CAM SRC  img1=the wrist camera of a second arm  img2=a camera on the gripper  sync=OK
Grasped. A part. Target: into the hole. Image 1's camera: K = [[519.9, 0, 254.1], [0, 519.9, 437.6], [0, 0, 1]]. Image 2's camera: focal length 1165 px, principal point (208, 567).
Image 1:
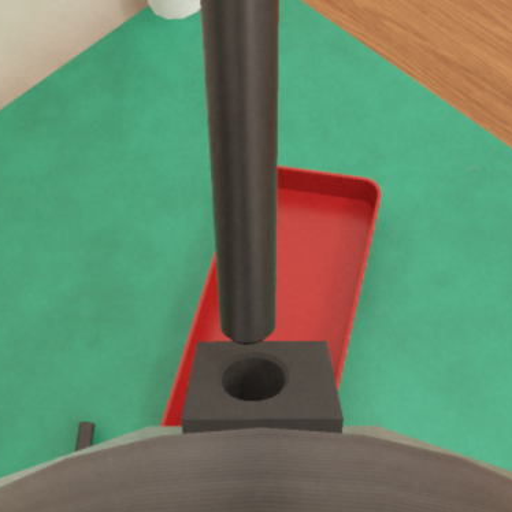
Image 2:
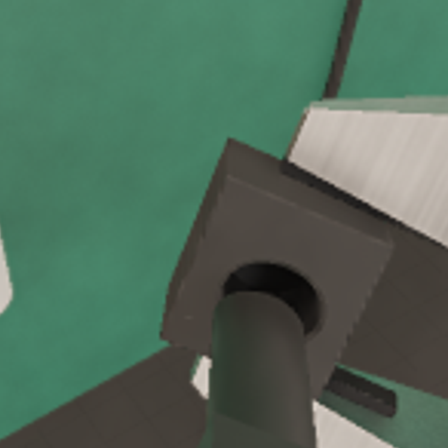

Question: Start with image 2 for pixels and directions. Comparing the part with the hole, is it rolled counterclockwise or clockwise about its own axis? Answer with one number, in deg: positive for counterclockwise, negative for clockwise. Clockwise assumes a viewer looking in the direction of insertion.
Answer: 0

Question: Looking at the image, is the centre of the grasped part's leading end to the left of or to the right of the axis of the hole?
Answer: Left

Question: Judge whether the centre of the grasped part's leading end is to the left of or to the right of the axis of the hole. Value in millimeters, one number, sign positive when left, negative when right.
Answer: 1.8

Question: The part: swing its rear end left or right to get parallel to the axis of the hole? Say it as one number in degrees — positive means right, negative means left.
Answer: 0
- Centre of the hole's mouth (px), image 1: (253, 374)
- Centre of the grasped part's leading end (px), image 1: (248, 328)
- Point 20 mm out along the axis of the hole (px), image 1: (251, 245)
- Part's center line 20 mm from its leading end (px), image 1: (244, 184)
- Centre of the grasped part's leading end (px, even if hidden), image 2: (258, 324)
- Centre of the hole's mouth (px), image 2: (271, 304)
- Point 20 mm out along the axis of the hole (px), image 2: (275, 363)
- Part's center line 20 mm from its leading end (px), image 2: (260, 389)
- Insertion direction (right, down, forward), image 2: [0.02, -0.53, 0.85]
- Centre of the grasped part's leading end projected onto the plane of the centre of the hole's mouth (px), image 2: (257, 305)
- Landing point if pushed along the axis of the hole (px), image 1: (249, 369)
